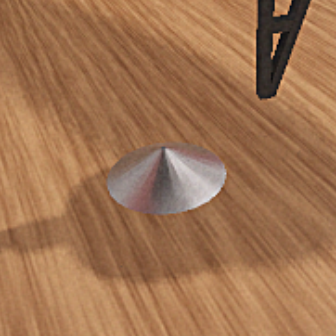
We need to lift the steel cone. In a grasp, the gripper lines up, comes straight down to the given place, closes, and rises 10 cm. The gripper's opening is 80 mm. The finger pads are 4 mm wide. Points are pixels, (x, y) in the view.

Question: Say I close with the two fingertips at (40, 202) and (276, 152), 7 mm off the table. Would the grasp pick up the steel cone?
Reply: No
